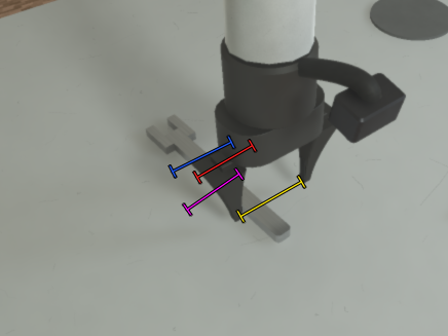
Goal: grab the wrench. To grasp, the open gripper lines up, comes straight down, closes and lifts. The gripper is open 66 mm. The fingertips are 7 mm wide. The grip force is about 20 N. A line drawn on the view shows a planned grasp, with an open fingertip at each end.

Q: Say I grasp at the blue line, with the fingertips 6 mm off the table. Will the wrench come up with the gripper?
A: Yes.
